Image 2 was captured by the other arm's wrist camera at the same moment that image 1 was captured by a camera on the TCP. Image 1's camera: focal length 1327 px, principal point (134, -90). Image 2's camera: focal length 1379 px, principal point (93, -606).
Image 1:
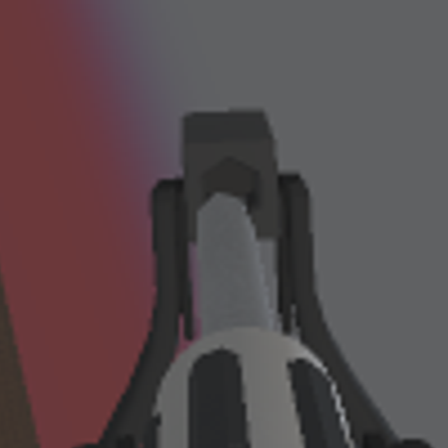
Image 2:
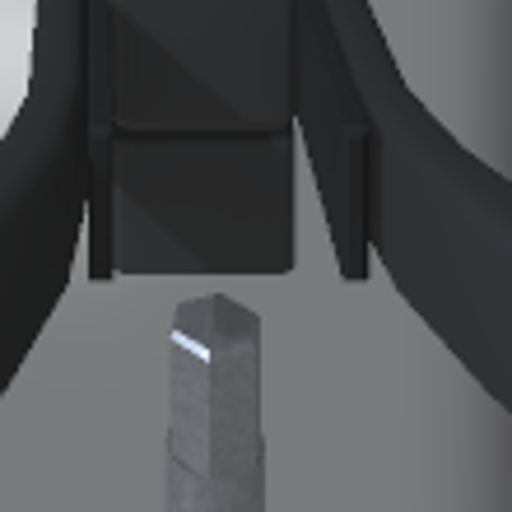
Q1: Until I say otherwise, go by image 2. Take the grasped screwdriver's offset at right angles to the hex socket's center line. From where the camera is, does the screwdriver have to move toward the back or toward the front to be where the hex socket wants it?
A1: back

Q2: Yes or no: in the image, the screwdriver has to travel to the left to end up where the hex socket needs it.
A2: Yes
